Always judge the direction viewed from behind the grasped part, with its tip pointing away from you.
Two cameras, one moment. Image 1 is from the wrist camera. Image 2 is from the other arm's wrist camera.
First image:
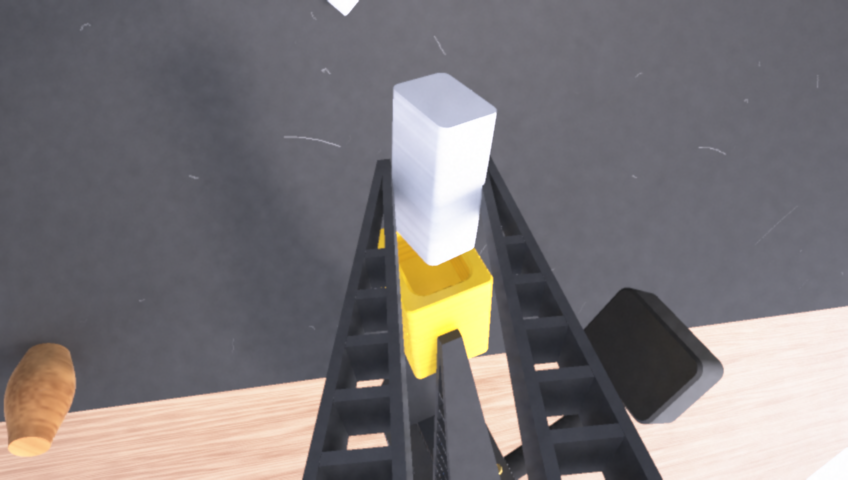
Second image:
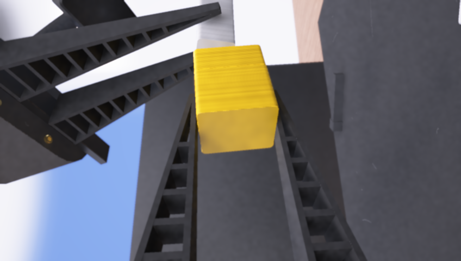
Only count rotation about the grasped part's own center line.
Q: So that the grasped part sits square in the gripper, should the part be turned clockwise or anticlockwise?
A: clockwise
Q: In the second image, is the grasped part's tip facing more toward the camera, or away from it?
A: toward
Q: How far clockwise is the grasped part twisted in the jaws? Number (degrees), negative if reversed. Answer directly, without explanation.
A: -30
